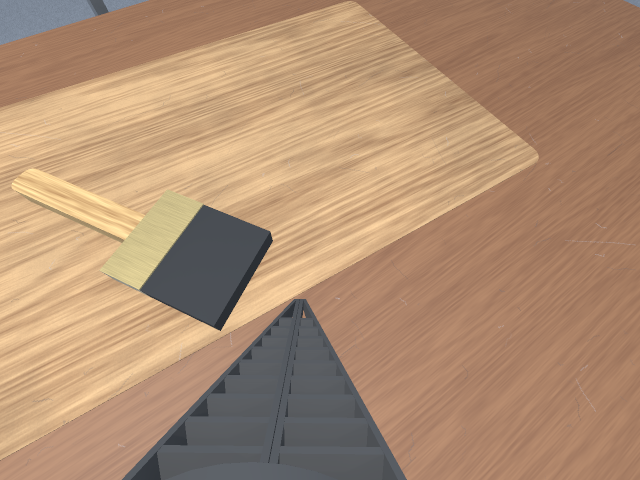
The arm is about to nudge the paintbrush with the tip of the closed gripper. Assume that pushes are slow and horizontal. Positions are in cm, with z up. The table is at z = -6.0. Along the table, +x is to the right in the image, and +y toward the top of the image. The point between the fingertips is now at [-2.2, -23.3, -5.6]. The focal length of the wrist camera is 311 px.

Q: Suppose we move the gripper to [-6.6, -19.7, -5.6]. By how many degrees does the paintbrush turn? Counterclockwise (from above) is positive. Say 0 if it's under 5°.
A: 7

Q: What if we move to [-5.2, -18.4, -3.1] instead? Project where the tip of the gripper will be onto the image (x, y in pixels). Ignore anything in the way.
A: [243, 199]

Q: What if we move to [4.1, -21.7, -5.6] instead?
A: [413, 275]

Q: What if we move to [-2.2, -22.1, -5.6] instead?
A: [300, 282]

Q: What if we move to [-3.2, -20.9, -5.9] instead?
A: [283, 262]

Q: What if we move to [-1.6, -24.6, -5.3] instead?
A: [310, 325]
